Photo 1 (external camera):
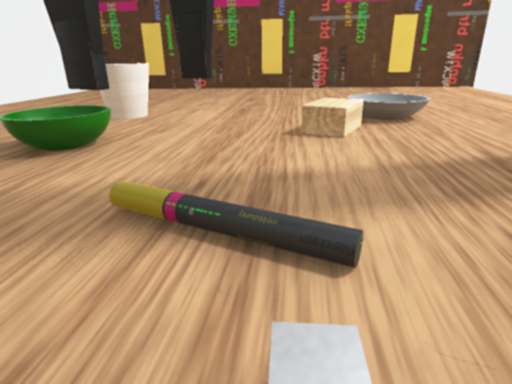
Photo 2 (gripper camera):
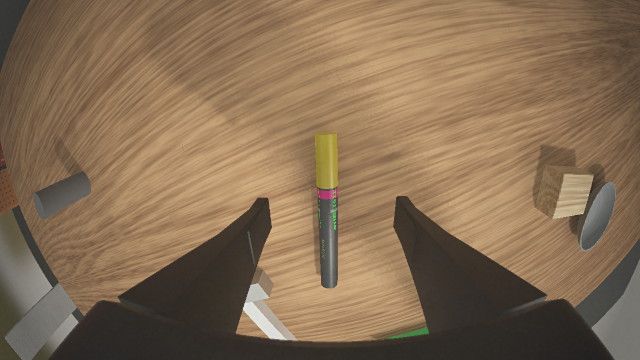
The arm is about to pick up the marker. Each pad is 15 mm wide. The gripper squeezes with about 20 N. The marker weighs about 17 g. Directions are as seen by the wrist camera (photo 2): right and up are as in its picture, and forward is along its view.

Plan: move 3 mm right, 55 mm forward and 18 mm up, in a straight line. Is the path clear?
Yes.

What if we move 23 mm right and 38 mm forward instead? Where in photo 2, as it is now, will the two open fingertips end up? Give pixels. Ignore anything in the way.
(314, 206) and (408, 204)

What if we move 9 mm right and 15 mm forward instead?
(290, 210) and (400, 208)

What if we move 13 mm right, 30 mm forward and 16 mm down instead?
(300, 231) and (398, 229)
